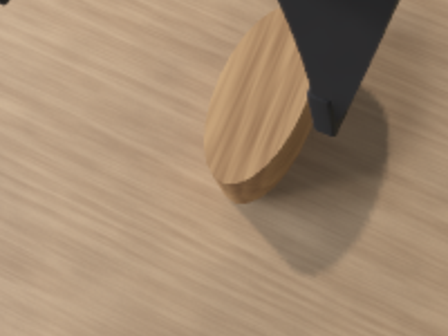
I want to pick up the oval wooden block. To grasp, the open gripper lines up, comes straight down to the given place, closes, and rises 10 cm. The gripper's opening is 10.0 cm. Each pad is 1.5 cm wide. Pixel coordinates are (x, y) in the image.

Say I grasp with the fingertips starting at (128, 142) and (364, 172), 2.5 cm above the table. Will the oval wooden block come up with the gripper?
Yes
